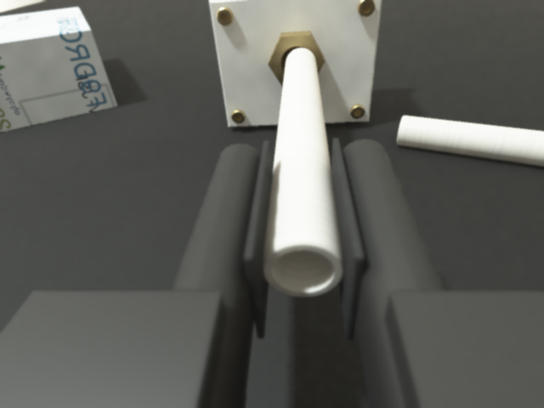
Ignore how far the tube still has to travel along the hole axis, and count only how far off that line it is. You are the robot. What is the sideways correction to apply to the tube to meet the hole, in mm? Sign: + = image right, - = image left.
-1.7 mm

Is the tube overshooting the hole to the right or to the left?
right

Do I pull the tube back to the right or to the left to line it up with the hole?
left
